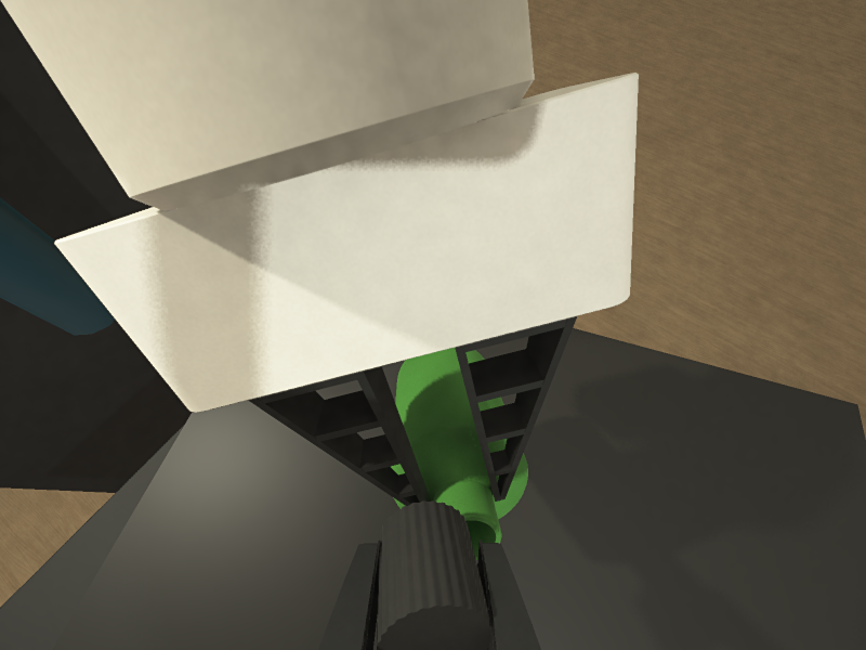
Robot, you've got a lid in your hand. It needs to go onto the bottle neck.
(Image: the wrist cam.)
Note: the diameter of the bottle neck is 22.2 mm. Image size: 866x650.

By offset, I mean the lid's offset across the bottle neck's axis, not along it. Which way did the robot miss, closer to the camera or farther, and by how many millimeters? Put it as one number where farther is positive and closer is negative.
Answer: -12.8 mm
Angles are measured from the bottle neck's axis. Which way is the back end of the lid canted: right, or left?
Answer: It's canted right.
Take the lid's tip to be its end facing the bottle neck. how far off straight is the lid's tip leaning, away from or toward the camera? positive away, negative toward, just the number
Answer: +2°
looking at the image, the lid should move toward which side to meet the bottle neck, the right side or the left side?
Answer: the right side
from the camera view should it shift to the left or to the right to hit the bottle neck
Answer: to the right
